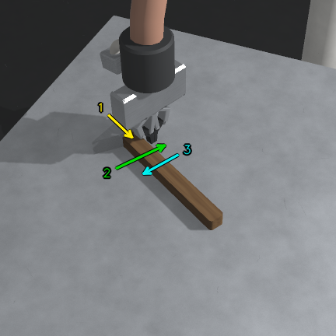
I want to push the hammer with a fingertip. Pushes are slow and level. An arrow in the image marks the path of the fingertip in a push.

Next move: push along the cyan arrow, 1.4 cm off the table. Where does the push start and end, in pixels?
From (177, 155) to (143, 173)

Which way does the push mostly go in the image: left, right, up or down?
left

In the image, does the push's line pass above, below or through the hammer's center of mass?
Below it

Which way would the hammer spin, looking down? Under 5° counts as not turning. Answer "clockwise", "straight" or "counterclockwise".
clockwise
